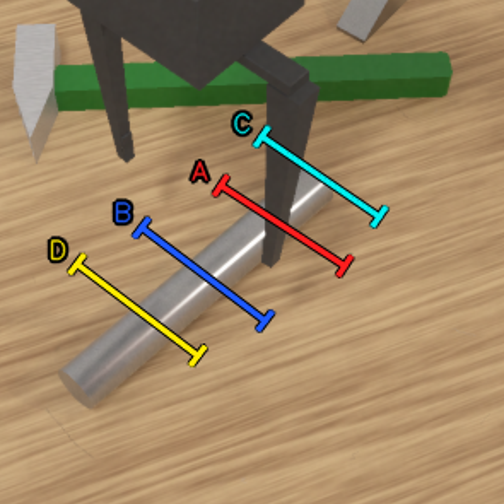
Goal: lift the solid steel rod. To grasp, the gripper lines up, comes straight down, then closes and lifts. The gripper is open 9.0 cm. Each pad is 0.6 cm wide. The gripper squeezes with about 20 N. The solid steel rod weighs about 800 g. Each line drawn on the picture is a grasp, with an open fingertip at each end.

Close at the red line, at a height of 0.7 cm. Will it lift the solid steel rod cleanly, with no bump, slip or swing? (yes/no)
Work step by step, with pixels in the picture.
Open fingertips: (220, 185) and (344, 266)
Way in: clear.
The fingers overlap it by 1.9 cm from their tips.
Width at the pads: 2.6 cm
Once gripped, the pads press on it about 5° from head-on.
Weight: about 800 g
Center of mass: (202, 280), 6.1 cm horizontally from the middle of where it's gripped
That's more twist than the pads can resist.
Answer: no
